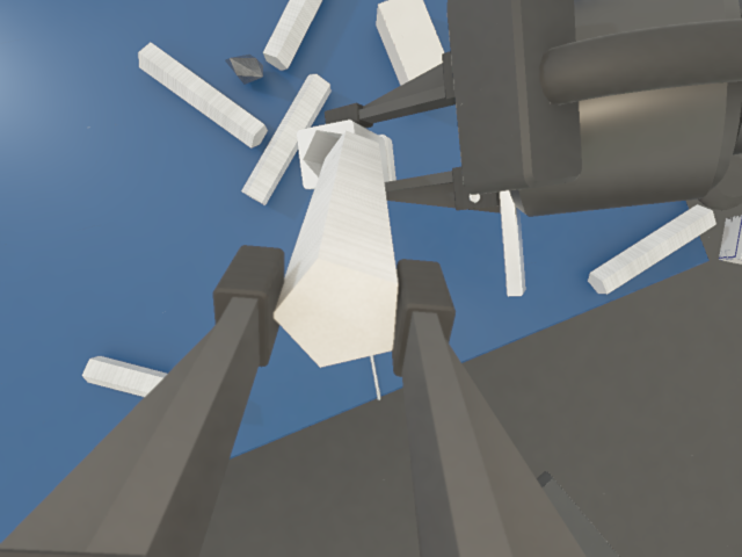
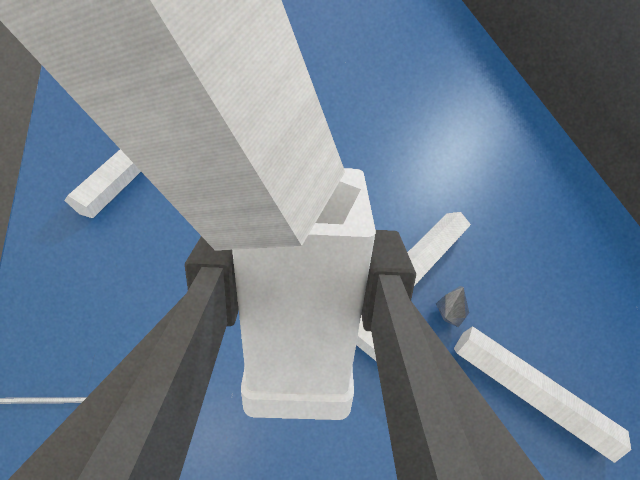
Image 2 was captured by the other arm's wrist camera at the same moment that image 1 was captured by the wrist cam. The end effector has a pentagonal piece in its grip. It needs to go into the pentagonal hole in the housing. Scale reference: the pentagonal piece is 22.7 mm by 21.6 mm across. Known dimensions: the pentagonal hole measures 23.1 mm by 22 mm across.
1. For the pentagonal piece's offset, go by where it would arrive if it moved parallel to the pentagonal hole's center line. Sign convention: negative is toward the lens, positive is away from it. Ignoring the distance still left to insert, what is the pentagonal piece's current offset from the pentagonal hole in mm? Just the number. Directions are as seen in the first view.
-15
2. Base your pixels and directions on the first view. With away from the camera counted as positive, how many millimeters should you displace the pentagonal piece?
15 mm
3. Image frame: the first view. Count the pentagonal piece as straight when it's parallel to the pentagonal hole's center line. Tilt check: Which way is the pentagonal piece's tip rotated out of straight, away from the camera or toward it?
The tip is rotated 23° away from the camera.
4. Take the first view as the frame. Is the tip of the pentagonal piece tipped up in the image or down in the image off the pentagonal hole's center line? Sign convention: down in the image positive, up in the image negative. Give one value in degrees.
-13
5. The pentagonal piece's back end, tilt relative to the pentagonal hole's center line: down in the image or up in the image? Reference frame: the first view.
Down
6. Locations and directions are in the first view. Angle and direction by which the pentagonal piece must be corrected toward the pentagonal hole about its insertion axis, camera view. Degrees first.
12° counterclockwise
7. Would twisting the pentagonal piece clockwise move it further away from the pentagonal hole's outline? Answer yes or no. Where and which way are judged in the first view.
Yes
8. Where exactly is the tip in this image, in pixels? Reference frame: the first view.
[354, 159]
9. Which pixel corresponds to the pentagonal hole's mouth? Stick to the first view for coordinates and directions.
[327, 155]
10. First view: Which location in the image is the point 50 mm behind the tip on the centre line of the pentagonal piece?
[350, 198]
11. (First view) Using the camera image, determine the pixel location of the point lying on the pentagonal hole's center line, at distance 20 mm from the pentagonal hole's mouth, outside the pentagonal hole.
[307, 149]
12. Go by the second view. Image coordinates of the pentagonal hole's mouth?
[305, 195]
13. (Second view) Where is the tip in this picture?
[272, 197]
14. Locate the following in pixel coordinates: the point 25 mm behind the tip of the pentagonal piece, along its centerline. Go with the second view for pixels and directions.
[175, 39]
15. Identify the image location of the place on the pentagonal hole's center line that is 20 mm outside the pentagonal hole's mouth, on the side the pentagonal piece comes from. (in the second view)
[309, 91]
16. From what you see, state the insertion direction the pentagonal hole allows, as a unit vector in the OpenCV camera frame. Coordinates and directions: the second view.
[-0.05, 0.81, 0.59]
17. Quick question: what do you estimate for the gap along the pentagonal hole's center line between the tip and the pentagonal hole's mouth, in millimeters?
8 mm
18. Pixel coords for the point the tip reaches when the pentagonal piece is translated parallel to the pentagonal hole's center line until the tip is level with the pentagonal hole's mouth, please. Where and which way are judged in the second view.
[273, 237]
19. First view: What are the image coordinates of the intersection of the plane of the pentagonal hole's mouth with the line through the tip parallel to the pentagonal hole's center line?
[360, 161]
